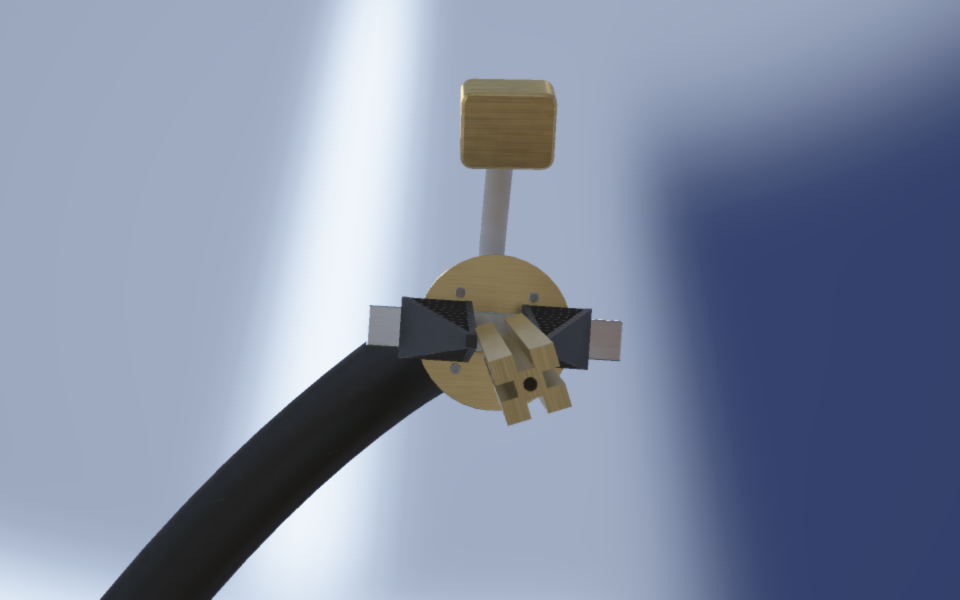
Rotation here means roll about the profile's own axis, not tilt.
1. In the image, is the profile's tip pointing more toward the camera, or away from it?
toward

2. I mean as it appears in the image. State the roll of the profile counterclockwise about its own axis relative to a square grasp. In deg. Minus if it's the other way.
21

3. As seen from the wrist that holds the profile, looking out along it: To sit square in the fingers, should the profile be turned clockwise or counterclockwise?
counterclockwise
